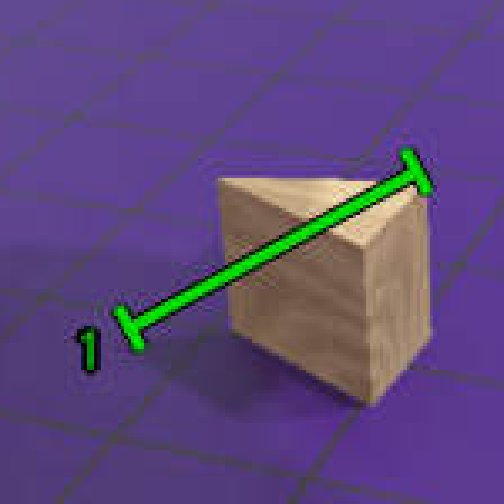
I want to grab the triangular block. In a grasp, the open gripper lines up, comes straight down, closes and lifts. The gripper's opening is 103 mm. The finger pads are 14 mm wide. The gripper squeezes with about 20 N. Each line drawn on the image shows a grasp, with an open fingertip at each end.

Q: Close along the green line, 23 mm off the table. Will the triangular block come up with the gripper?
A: Yes.
